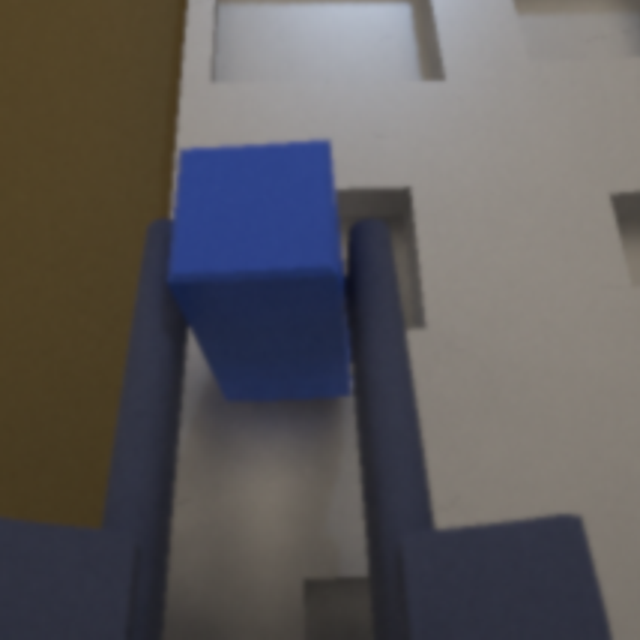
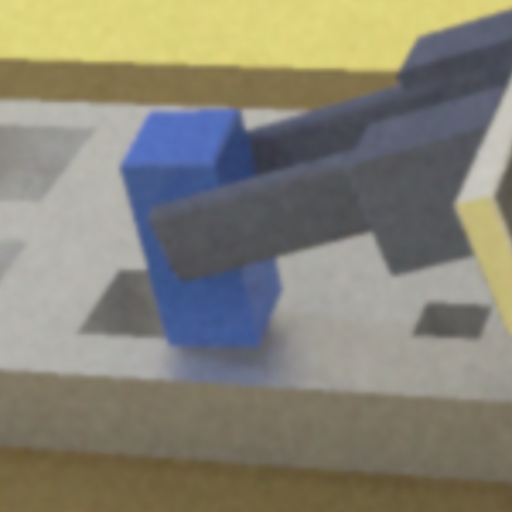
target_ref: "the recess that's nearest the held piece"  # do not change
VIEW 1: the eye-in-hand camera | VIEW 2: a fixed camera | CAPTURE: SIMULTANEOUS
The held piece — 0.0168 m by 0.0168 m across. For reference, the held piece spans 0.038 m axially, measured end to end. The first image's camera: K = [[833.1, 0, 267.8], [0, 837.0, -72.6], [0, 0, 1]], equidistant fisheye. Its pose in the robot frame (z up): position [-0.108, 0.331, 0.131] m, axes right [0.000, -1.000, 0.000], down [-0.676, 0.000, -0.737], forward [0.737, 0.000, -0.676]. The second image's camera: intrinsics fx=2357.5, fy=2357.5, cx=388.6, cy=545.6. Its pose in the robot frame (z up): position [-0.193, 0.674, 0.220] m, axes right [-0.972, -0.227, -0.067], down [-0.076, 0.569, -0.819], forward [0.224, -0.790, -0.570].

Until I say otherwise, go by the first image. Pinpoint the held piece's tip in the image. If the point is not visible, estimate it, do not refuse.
(288, 346)
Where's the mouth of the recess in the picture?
(338, 257)
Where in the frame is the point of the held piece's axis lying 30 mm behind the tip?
(262, 243)
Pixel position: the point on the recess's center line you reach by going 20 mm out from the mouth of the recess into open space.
(349, 194)
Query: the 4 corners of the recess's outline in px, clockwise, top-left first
(258, 189), (411, 186), (426, 328), (257, 333)
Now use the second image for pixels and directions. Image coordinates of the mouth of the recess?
(161, 304)
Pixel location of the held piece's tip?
(226, 320)
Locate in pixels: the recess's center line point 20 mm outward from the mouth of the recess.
(147, 204)
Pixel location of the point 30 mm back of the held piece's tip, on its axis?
(190, 176)
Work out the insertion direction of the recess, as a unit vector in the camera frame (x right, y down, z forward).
[0.07, 0.82, 0.57]
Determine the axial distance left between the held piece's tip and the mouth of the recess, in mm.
1.9 mm
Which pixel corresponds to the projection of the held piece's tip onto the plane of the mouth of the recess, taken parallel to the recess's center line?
(228, 329)
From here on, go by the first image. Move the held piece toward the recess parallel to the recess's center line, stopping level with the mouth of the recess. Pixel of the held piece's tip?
(288, 350)
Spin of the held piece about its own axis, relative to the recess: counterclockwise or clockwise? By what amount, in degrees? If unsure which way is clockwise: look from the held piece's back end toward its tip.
0°
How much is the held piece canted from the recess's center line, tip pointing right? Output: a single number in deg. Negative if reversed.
7
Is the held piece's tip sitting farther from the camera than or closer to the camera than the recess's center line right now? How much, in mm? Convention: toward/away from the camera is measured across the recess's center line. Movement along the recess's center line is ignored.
closer, 15.8 mm
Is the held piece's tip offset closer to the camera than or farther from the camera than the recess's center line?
closer
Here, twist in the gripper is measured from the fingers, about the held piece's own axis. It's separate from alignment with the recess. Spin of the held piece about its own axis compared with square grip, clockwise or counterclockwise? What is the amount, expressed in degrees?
0°
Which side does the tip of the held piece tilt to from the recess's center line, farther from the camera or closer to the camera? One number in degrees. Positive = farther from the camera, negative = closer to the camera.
-3
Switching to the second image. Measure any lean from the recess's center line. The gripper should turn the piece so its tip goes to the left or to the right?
So the tip goes to the left.
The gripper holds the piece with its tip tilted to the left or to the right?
The tip is tilted to the right.
